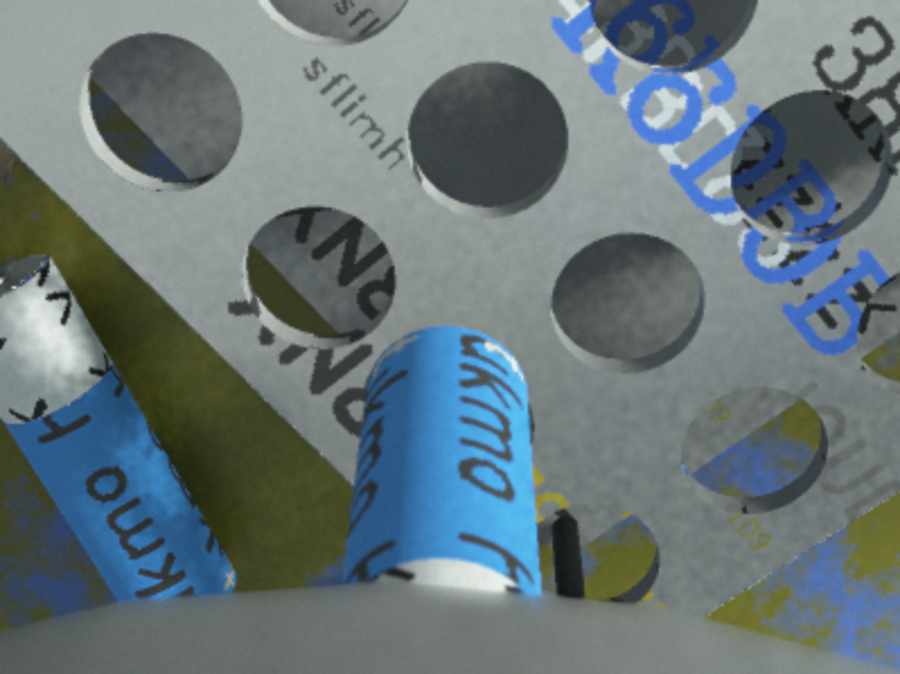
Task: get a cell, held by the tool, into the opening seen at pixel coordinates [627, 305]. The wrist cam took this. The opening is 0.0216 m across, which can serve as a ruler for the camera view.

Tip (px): [446, 395]
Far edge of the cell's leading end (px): [454, 462]
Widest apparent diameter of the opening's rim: 154 px
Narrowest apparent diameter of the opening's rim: 139 px
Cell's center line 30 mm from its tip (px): [442, 532]
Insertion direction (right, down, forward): [0.02, -0.45, 0.89]
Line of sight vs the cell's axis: 31 deg
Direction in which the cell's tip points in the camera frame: [0.01, -0.50, 0.86]
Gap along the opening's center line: 18.7 mm
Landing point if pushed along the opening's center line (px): [450, 335]

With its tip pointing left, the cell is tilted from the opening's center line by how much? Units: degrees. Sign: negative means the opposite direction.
+1

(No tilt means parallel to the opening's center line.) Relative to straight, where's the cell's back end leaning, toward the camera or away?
It's leaning away from the camera.

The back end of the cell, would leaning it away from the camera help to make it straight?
No

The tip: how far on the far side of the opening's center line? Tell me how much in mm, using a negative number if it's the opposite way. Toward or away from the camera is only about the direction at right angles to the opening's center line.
+2.7

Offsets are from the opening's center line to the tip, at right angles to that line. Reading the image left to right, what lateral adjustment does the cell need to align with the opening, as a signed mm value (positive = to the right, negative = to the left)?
+25.3 mm

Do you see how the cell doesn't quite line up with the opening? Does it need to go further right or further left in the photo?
It needs to go further right.
